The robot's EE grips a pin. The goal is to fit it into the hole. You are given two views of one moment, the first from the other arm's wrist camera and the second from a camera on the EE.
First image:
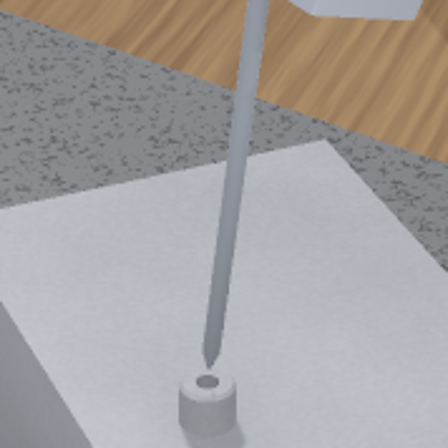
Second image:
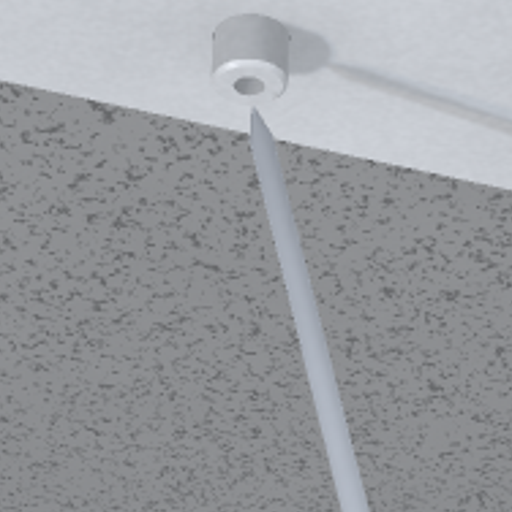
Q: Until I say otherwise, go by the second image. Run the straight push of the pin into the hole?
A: Not yet. Tilt the pin's rear end 14° left and 6° closer to the camera, pivoting on its leading end. Then push it straight in.
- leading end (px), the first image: (208, 368)
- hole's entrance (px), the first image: (207, 381)
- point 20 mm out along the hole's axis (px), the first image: (208, 220)
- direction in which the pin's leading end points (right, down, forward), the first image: [-0.07, 0.57, 0.82]
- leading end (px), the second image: (253, 107)
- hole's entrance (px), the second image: (249, 86)
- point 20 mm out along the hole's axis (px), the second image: (240, 302)
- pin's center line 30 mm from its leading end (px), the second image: (342, 457)
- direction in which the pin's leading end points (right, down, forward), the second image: [-0.19, -0.89, 0.40]
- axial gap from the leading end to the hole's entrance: 2 mm
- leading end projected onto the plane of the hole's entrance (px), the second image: (254, 87)
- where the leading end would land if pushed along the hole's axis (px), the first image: (208, 384)
